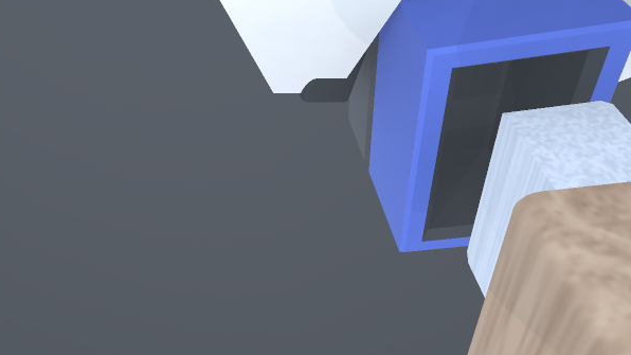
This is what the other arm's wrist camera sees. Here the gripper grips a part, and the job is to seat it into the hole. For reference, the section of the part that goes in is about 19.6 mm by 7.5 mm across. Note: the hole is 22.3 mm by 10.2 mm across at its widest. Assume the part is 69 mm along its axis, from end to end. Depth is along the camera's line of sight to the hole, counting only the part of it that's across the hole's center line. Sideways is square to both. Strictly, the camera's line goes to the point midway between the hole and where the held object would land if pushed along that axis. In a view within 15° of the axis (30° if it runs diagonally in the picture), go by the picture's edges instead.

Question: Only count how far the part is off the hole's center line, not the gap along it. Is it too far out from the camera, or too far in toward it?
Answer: Too far in toward the camera, 0.8 mm.

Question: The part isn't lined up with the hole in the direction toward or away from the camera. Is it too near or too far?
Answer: Too near

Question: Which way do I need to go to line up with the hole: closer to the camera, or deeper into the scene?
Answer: Deeper into the scene.
